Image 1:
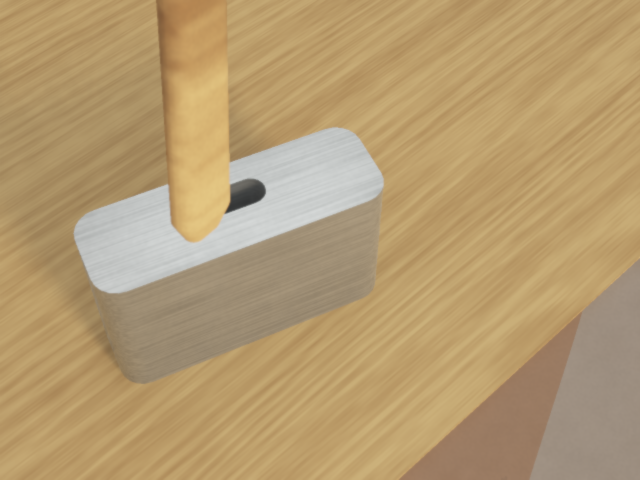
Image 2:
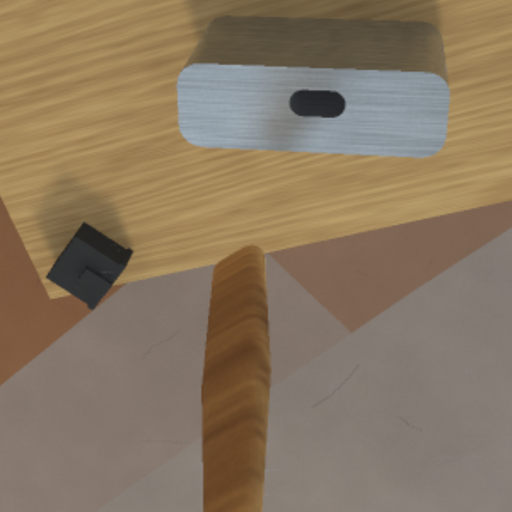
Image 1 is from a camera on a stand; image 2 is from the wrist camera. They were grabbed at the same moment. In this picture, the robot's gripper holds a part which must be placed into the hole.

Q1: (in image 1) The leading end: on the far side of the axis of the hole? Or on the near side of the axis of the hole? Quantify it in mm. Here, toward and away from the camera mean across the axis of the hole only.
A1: Near side, 27 mm
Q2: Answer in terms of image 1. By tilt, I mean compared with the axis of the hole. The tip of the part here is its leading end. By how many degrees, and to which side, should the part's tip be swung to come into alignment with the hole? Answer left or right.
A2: 4.6 degrees, right
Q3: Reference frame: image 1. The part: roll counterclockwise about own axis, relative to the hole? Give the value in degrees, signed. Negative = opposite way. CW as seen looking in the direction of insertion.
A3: +31.2
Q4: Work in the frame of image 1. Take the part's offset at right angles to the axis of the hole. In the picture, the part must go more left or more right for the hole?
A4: More right
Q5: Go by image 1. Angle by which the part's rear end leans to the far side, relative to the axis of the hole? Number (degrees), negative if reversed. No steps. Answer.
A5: +13.7
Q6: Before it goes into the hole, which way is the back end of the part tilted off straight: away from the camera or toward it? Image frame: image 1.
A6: The back end is tilted 13.7° away from the camera.
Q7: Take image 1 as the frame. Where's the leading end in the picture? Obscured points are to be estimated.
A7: [201, 229]
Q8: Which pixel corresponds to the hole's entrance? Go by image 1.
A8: [235, 196]
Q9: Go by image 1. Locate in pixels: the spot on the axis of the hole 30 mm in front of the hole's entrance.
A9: [224, 90]
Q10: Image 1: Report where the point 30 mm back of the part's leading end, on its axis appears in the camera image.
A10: [194, 65]
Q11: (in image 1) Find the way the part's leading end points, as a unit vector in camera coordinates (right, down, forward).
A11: [-0.04, 0.76, 0.65]
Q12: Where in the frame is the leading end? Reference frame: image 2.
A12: [239, 258]
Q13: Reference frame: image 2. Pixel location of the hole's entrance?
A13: [317, 103]
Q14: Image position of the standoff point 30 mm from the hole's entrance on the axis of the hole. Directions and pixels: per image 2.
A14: [305, 162]
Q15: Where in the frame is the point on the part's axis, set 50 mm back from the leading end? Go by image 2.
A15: [236, 366]
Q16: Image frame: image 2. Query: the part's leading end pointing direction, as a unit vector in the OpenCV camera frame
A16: [0.00, -0.25, 0.97]
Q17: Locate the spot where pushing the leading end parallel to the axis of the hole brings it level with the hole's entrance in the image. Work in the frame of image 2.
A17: [256, 196]
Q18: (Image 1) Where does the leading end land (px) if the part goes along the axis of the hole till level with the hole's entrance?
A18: [215, 318]
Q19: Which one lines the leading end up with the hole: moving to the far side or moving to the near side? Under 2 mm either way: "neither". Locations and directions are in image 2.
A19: Near side
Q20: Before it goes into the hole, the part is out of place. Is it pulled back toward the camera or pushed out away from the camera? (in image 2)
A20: Pushed out
